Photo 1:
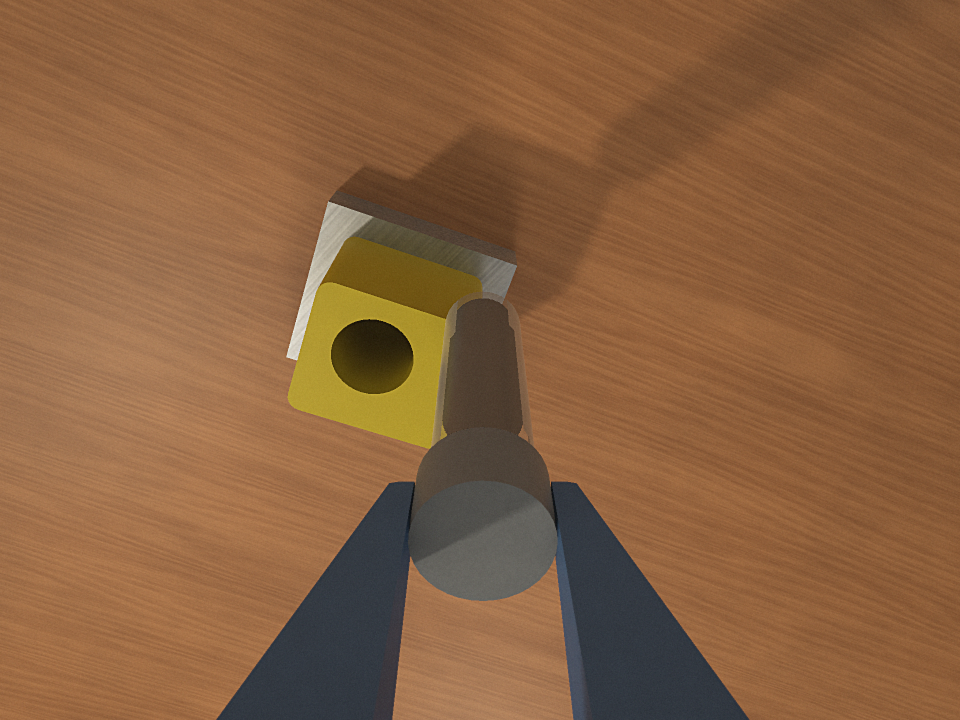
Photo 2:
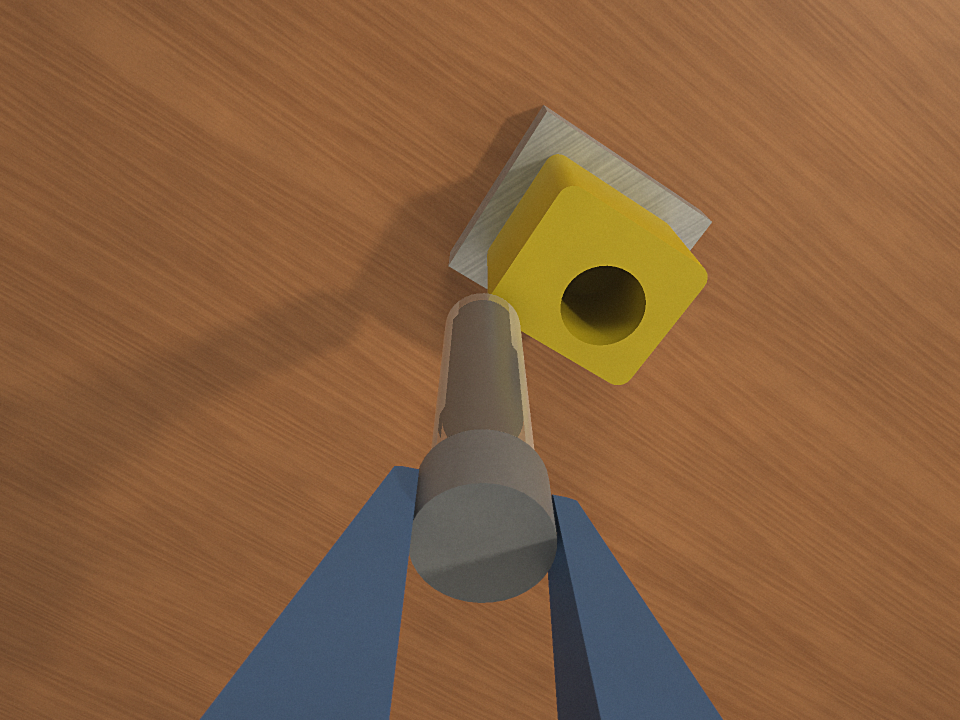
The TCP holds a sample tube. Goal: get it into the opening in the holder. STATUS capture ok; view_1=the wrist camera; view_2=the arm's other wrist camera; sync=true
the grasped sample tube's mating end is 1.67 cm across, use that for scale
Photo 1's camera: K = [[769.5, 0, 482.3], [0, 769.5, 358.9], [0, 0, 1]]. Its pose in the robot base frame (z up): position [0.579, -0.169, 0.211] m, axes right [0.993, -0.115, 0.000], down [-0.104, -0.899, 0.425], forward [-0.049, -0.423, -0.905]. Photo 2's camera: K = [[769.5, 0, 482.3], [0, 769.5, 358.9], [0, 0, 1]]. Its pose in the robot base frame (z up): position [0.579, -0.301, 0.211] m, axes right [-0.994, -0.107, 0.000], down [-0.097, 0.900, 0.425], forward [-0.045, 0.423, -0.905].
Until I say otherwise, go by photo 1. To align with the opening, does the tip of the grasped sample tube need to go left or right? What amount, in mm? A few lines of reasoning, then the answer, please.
Tip at (482,325), opening at (372,357)
Gap along the axis ≈ 3.3 mm
Pushed straight in, it lands at (482,319)
Its miss has a component of 102.8 px right
Scale that way ≈ 4.36 px/mm
Offset = 102.8 / 4.36 = 23.6 mm
Answer: 23.6 mm left
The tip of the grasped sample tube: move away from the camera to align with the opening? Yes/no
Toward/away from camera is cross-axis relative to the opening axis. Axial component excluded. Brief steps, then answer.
Photo 1: tip at (482,325), opening at (372,357)
Photo 2: tip at (482,326), opening at (603,306)
Let g be the gap along the axis, d the offset away from photo 1's camera, and s the offset to the right in photo 1
s ≈ 23.6 mm
In photo 1 it looks -14.0 mm out along the axis: 0.44 g + 0.89 d - 0.13 s = -14.0
In photo 2 it looks -5.6 mm out along the axis: 0.39 g - 0.64 d - 0.67 s = -5.6
Solving: g = 3.3 mm, d = -13.9 mm
Answer: Yes
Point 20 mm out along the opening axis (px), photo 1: (359,398)
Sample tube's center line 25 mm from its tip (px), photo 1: (482,374)
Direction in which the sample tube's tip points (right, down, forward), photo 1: [0.00, -0.43, 0.91]
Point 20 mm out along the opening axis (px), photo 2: (617,342)
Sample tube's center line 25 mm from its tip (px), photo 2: (482,376)
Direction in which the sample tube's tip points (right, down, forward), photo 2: [0.00, -0.43, 0.91]
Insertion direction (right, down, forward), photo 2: [0.00, -0.43, 0.91]
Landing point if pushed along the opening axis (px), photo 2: (482,321)
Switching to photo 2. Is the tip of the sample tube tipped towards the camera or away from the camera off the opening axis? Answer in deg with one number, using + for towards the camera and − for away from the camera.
0
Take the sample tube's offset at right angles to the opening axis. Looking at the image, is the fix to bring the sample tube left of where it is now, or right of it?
The fix is to bring it right.
